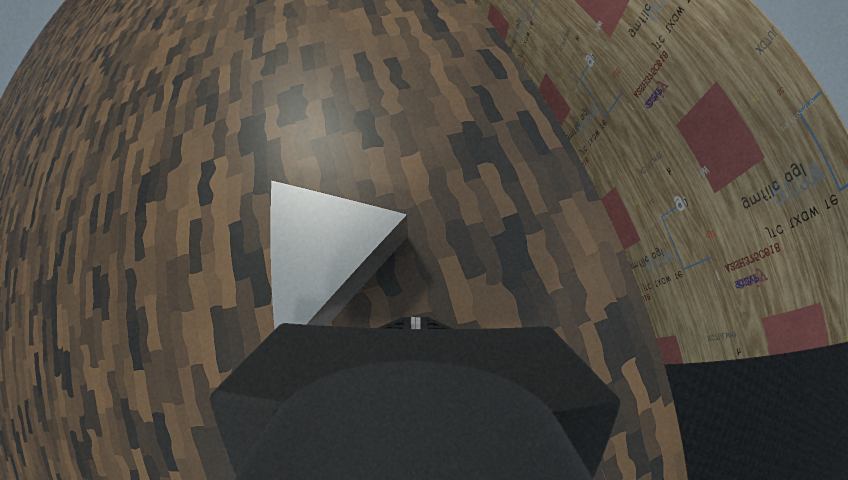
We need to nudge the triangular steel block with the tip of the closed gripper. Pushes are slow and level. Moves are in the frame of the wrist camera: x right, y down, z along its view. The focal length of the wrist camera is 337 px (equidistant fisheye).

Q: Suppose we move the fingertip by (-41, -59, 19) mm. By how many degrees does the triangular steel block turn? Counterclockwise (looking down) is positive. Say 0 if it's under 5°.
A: 40

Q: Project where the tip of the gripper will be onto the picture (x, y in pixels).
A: (342, 204)

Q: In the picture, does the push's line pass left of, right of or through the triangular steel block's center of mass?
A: Right of it

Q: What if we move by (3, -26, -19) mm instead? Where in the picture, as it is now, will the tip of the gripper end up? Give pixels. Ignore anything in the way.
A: (421, 273)

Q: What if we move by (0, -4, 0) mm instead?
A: (415, 313)
